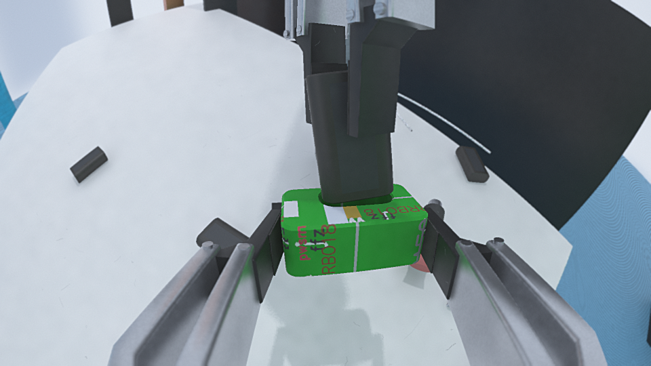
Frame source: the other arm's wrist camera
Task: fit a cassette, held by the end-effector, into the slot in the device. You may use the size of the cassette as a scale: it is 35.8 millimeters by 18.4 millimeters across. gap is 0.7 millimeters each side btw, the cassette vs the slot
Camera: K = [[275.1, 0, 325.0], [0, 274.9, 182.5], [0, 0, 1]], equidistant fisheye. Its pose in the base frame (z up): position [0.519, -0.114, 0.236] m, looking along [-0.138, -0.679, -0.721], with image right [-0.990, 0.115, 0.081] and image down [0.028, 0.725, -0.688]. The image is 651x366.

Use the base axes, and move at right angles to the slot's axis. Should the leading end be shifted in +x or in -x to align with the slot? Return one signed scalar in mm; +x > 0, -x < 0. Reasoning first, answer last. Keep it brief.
Move right ≈ -0.7 mm, along [-0.97, 0.22, 0.14]
Move away from the camera ≈ 2.1 mm, along [-0.26, -0.88, -0.39]
x: -0.7 × -0.97 + 2.1 × -0.26 = 0.1 mm
=> 0.1

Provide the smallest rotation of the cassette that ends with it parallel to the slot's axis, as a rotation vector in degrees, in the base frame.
[-4, -6, -2]

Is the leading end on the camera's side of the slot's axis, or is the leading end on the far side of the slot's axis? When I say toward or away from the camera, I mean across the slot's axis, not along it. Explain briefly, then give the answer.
Leading end at (357, 193), slot at (356, 196)
Gap along the axis ≈ 2.3 mm
Pushed straight in, it lands at (357, 197)
Its miss has a component of 1.8 px towards the camera
Scale that way ≈ 0.85 px/mm
Offset = 1.8 / 0.85 = 2.1 mm
=> camera's side

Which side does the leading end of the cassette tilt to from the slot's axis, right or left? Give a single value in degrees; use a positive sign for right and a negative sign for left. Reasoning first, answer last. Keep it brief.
Leading end at (357, 193)
50 mm back along its center line: (347, 92)
If it were straight, that would be at (360, 91)
The difference has a component of 13.8 px left
At about 2.22 px/mm, that's 13.8 / 2.22 = 6.2 mm
Its rear end leans asin(6.2 / 50) = 7° that way, so its leading end points right
=> 7

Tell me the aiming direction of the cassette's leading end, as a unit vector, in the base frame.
[-0.14, 0.47, -0.87]

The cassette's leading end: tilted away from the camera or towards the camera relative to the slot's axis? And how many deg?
towards, 2°

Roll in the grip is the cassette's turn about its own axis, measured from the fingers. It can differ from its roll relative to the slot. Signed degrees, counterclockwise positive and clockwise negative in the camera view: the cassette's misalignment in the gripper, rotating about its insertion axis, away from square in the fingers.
-27°

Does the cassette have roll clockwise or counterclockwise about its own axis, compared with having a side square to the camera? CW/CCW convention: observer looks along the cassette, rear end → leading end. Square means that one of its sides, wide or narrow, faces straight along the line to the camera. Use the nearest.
counterclockwise

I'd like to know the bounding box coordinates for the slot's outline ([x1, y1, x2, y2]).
[319, 187, 392, 206]

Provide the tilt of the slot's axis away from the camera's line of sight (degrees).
65°

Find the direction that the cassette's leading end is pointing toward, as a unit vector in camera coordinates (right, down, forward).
[0.13, 0.94, 0.33]

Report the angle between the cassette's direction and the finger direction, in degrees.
7°
